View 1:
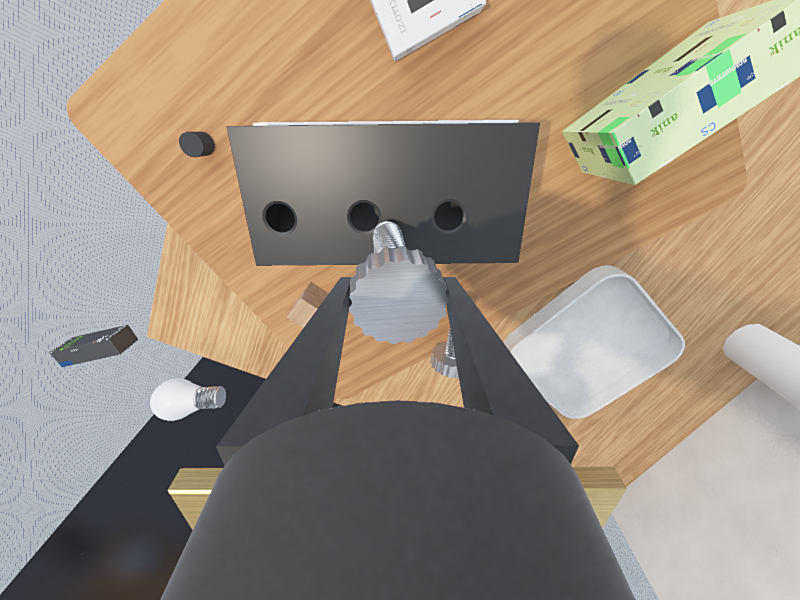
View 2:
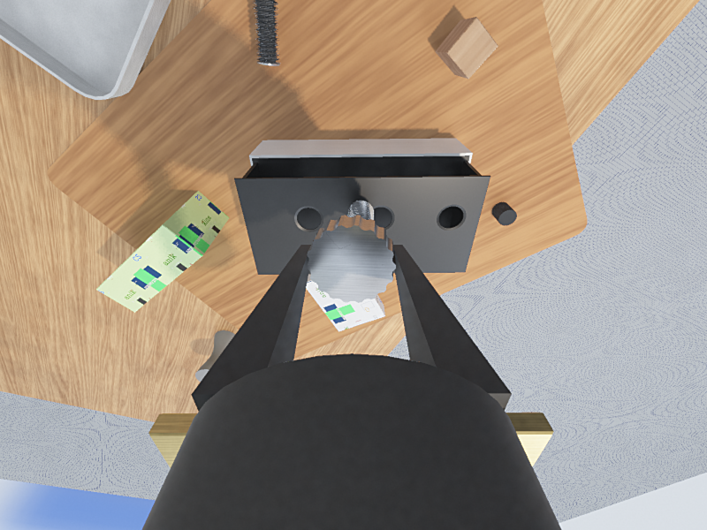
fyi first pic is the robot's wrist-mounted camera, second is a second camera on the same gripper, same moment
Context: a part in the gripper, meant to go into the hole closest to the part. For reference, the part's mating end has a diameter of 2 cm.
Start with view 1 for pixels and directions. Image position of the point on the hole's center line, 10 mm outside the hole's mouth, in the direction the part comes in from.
x=363, y=221

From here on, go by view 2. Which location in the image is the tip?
x=361, y=211

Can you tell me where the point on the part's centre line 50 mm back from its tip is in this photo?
x=356, y=238

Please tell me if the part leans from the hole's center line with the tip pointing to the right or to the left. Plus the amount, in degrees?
right, 4°

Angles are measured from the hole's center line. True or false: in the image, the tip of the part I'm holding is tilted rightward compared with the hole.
True

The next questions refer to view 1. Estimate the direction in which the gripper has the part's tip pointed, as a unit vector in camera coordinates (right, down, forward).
[-0.10, -0.55, 0.83]

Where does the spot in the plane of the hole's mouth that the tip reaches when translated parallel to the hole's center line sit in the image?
x=387, y=231

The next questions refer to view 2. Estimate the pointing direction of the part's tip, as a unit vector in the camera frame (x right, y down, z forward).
[0.09, -0.49, 0.87]

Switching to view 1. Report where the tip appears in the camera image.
x=387, y=234

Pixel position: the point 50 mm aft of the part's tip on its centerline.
x=393, y=269

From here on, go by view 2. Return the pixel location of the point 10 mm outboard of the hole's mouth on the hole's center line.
x=381, y=224

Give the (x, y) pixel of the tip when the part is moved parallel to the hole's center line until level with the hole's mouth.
x=361, y=207

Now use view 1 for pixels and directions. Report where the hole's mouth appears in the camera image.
x=364, y=217

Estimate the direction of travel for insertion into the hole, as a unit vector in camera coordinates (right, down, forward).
[-0.01, -0.45, 0.89]

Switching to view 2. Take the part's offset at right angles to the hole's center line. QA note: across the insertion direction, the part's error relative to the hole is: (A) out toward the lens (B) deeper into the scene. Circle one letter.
A

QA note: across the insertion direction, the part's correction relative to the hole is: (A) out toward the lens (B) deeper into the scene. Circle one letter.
B

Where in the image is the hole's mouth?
x=380, y=218

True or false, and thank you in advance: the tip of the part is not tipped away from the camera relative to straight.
False

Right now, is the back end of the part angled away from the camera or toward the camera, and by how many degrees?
Toward the camera, 7 degrees
